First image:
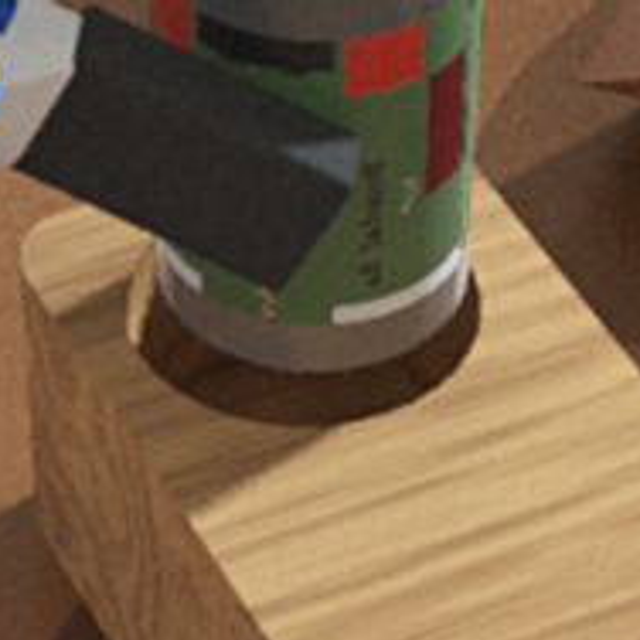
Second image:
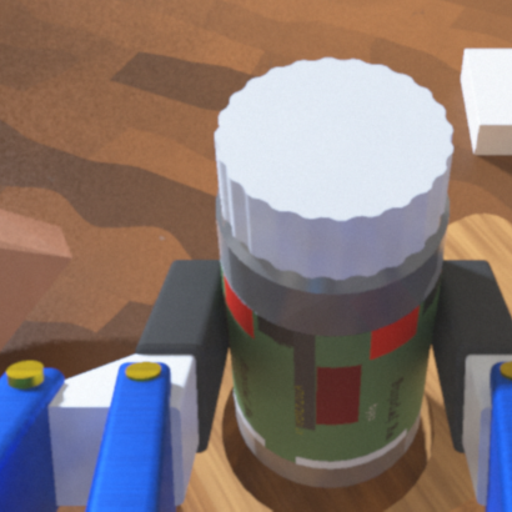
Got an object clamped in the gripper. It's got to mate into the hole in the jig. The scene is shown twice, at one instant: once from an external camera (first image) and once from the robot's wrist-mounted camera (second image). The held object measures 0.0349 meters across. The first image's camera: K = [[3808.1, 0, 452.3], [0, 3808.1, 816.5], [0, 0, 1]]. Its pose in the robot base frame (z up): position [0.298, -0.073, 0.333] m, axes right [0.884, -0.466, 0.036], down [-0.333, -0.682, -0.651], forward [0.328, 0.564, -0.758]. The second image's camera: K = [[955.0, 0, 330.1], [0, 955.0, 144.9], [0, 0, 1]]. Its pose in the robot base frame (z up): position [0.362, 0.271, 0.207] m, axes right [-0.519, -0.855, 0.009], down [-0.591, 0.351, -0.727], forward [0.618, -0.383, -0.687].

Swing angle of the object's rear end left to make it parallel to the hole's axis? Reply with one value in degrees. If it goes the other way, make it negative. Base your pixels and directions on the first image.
0

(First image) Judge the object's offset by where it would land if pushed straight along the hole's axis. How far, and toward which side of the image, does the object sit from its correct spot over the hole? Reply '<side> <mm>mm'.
right 1mm
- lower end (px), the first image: (312, 278)
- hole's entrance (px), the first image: (303, 303)
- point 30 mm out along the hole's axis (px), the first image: (305, 94)
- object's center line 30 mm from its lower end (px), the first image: (314, 66)
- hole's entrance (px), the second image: (328, 421)
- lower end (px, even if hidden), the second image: (328, 405)
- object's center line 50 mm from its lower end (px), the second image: (332, 231)
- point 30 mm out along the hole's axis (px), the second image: (329, 328)
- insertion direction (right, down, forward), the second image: [-0.01, 0.73, 0.69]
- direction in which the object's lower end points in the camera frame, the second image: [-0.01, 0.73, 0.69]
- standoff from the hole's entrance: 4 mm
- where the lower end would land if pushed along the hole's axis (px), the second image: (328, 416)
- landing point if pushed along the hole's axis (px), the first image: (312, 304)
